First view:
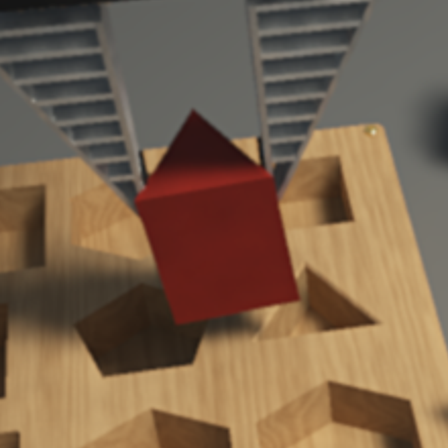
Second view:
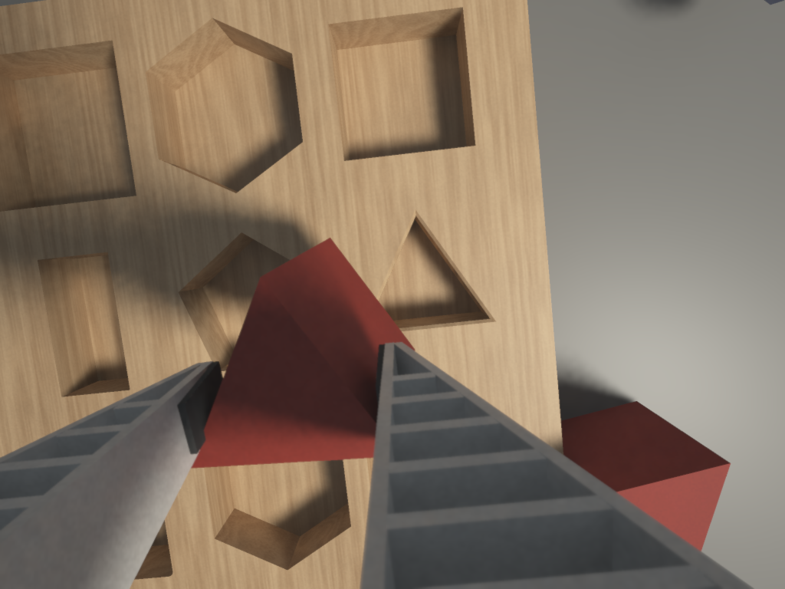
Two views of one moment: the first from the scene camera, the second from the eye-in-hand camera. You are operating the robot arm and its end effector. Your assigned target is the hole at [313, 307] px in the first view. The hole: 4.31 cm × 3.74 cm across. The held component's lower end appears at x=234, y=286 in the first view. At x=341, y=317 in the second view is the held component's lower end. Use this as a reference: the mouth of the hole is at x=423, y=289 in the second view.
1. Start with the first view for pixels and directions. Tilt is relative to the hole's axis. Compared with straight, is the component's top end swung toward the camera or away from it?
The top end is swung toward the camera.
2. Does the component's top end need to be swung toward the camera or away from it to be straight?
The top end needs to be swung away from the camera.
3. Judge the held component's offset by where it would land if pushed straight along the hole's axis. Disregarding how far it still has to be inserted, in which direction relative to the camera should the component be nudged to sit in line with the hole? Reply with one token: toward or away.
away
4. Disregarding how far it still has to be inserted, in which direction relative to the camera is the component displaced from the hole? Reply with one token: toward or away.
toward
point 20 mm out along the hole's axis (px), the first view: x=308, y=264
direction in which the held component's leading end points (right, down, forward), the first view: [0.03, 0.58, 0.81]
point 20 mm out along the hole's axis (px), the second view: x=426, y=295
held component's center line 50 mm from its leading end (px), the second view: x=296, y=384
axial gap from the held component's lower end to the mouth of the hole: 18 mm
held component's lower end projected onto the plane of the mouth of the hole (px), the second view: x=348, y=309
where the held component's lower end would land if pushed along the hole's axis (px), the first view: x=241, y=325
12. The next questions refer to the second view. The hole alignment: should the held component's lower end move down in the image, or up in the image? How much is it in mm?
up, 7 mm
